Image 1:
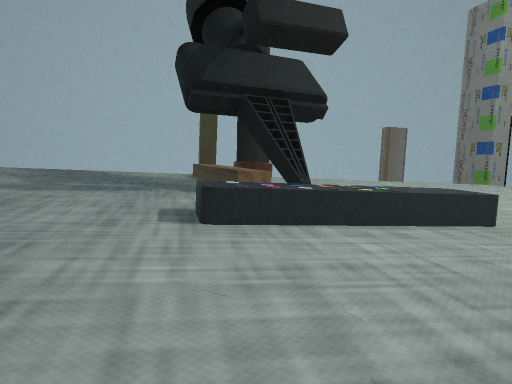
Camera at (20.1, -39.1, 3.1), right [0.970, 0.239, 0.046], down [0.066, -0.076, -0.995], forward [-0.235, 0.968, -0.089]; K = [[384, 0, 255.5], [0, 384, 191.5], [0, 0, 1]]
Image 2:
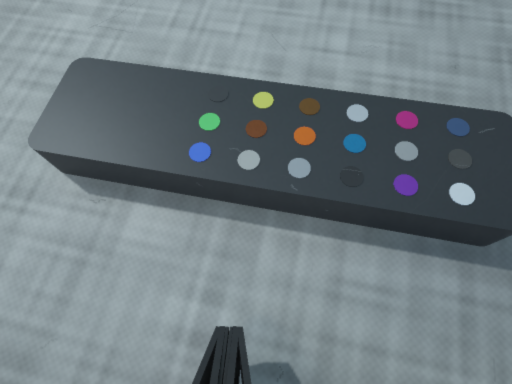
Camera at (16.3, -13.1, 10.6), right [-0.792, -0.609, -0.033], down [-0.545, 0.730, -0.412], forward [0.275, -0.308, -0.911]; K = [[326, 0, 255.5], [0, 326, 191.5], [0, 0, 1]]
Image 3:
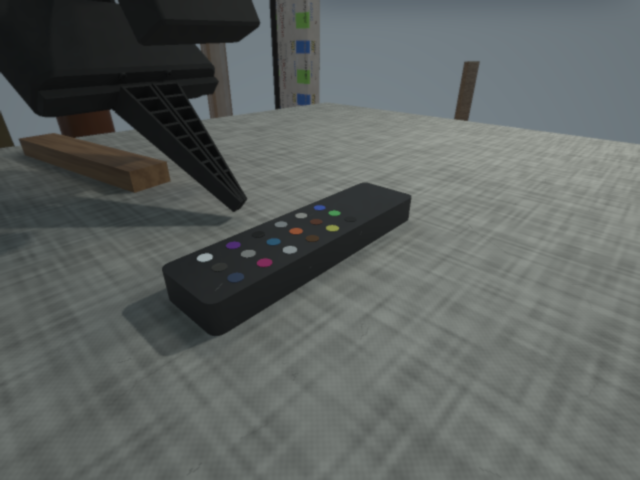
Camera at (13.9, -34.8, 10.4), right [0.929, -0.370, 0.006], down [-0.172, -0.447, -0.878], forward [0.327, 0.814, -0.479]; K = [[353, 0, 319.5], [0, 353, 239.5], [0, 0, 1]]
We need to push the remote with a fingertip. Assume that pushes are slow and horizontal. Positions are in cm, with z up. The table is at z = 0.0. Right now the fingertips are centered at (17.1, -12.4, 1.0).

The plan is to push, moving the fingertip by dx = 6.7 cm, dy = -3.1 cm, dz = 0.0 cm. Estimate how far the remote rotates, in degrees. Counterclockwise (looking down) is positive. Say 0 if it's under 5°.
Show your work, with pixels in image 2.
The push goes from (230, 342) to (139, 138).
In image 2, it goes mostly up.
The center of mass is at (268, 144).
The push's line passes left of the center of mass.
Pushing up, left of the center of mass, turns it clockwise.
Answer: -12
